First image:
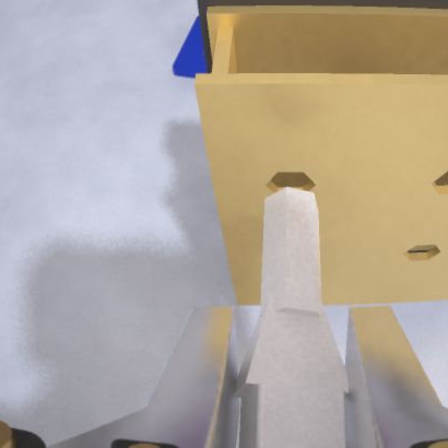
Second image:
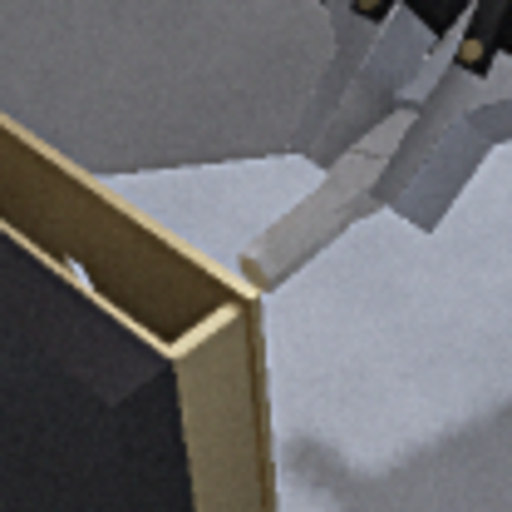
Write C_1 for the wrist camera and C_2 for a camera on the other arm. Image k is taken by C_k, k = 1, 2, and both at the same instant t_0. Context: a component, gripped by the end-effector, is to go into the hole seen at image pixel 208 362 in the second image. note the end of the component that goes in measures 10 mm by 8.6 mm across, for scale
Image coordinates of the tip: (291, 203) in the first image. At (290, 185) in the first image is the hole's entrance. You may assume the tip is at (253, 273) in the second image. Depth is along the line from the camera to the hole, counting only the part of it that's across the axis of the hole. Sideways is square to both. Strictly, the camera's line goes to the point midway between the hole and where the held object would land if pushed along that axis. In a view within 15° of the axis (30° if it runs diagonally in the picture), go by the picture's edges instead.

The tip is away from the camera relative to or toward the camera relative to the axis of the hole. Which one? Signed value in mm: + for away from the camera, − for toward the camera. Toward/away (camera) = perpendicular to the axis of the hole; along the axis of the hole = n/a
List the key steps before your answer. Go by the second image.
The second image: tip at (253, 273), hole at (208, 362)
The first image: tip at (291, 203), hole at (290, 185)
Let g be the gap along the axis, d the offset away from the second image's camera, and s the offset downward in the second image
s ≈ -8.3 mm
In the second image it looks 16.9 mm out along the axis: 0.91 g - 0.42 d - 0.01 s = 16.9
In the first image it looks 3.2 mm out along the axis: 0.83 g + 0.46 d + 0.32 s = 3.2
Solving: g = 13.3 mm, d = -11.2 mm
So: -11.2

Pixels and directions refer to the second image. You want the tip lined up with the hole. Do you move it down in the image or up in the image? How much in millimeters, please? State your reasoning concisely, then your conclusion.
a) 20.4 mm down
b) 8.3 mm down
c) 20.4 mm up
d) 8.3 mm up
Tip at (253, 273), hole at (208, 362)
Gap along the axis ≈ 13.3 mm
Pushed straight in, it lands at (202, 311)
Its miss has a component of 44.5 px up in the image
Scale that way ≈ 5.38 px/mm
Offset = 44.5 / 5.38 = 8.3 mm
So: b

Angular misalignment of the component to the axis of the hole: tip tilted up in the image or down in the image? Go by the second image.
Down

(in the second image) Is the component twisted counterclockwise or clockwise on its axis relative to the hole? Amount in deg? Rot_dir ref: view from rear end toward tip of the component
Clockwise, 19°
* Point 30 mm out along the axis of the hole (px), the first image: (291, 320)
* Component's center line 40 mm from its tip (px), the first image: (291, 433)
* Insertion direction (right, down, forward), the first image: [0.00, -0.75, 0.66]
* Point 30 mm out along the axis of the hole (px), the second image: (316, 279)
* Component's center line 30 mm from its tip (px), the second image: (360, 185)
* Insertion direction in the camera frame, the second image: [-0.67, 0.44, -0.59]
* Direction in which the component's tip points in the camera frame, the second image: [-0.68, 0.50, -0.54]
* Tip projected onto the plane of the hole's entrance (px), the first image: (291, 143)

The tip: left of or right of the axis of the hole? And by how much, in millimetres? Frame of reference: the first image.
Right, 0.2 mm

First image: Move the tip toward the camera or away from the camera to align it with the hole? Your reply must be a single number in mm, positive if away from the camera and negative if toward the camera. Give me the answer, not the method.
14.0

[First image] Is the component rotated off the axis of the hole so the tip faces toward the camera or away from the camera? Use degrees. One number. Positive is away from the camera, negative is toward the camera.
4

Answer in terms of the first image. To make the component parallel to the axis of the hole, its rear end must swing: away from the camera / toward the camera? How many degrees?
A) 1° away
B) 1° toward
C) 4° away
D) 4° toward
C
